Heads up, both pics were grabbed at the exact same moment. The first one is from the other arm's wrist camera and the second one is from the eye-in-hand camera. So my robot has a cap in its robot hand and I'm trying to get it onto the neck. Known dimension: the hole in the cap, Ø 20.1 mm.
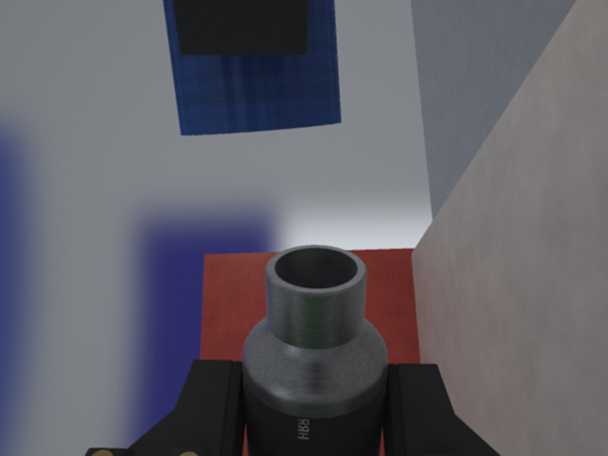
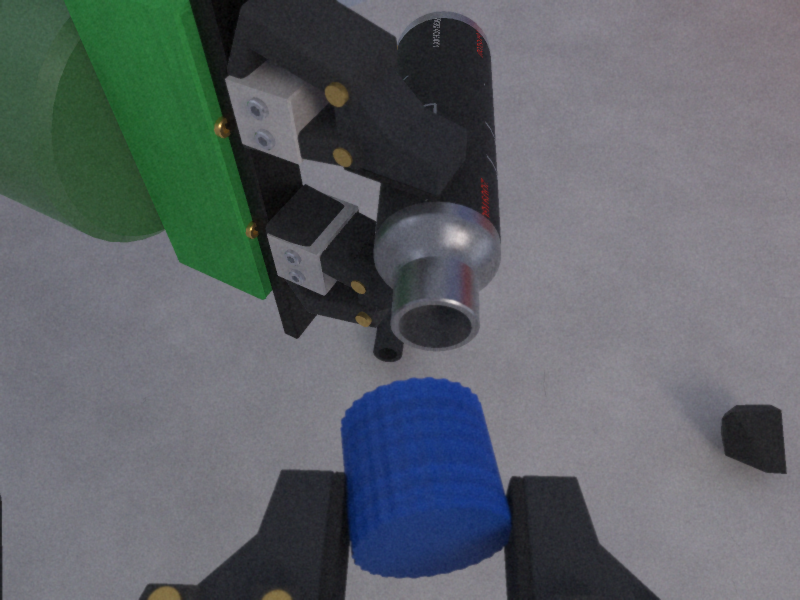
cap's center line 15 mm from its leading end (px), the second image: [425, 500]
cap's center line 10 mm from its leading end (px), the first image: [255, 61]
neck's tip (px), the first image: [316, 266]
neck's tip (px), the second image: [434, 327]
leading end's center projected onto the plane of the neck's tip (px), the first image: [267, 275]
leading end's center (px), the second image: [411, 420]
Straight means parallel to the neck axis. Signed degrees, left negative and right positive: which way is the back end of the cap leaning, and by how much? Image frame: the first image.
-4°
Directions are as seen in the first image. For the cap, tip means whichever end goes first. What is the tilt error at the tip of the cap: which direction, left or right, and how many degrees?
Right, 4°
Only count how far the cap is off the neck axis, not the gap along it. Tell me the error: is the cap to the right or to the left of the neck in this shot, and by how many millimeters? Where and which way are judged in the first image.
To the left, 8.9 millimeters
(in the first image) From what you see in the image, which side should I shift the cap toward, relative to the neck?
The right
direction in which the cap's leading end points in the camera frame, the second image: [-0.14, -0.72, 0.68]
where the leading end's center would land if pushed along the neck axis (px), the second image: [417, 301]
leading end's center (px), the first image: [261, 128]
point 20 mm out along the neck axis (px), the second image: [432, 412]
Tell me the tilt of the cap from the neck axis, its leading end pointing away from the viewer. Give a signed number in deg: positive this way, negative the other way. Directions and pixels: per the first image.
-11
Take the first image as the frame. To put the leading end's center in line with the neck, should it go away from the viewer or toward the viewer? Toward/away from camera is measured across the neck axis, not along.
away
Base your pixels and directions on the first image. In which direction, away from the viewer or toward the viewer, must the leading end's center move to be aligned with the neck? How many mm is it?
3.1 mm away
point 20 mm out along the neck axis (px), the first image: [317, 162]
